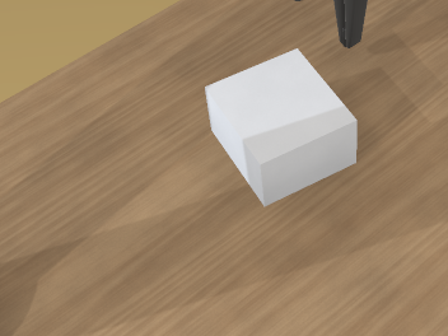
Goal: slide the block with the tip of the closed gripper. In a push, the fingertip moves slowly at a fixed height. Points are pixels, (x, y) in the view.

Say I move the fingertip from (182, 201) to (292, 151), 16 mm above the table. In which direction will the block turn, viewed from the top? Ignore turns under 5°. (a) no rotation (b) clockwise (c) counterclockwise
c
